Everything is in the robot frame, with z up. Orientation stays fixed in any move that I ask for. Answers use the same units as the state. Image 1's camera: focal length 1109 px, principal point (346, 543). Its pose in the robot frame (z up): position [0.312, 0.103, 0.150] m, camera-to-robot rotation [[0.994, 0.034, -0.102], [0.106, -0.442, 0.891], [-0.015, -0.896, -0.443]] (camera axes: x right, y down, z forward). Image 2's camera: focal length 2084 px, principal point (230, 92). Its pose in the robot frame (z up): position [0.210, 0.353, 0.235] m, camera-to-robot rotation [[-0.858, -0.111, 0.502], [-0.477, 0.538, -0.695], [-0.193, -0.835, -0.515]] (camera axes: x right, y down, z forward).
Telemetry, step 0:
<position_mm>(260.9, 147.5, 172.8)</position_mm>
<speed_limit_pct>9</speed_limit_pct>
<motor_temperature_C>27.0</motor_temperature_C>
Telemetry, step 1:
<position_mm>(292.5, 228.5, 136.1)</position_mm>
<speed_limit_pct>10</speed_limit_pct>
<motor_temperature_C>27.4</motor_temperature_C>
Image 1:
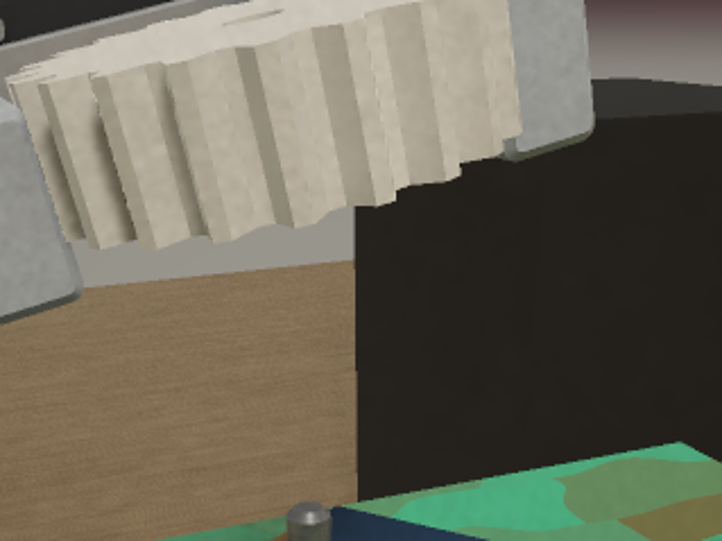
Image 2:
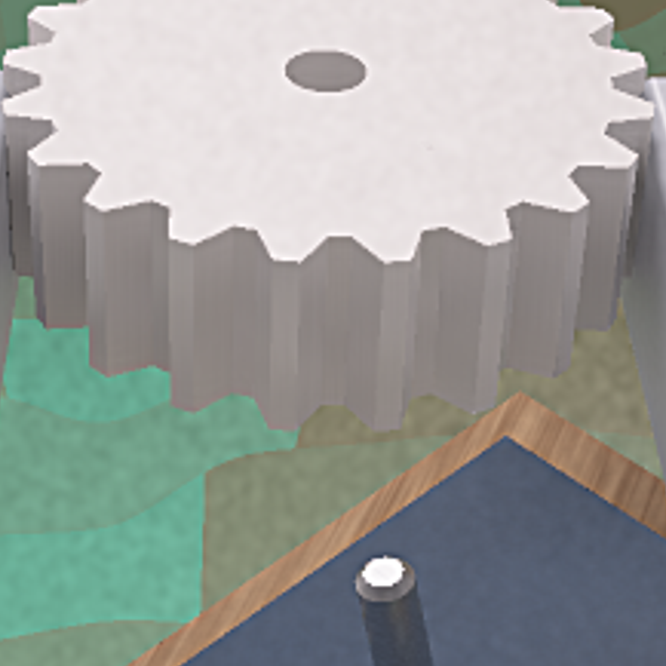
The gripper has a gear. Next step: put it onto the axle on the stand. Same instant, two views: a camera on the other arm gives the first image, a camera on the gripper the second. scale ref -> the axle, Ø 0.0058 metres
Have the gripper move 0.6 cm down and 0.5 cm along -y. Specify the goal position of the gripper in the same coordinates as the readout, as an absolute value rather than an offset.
(292.5, 223.5, 130.1)
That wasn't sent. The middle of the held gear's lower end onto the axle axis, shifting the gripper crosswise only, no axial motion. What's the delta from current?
(1.2, -0.2, 0.0)
